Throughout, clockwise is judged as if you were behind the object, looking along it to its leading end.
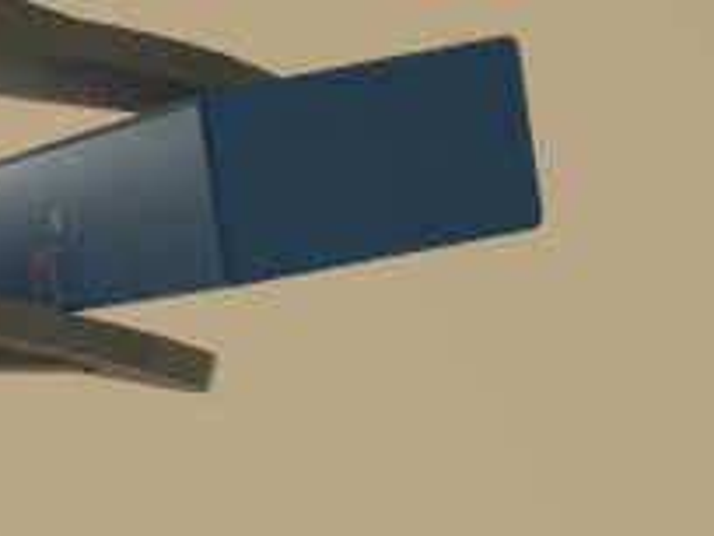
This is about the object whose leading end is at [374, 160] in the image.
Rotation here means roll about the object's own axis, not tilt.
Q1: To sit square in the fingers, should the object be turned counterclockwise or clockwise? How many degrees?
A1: Counterclockwise, 24 degrees

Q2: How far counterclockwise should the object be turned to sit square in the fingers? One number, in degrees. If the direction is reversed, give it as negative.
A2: 24
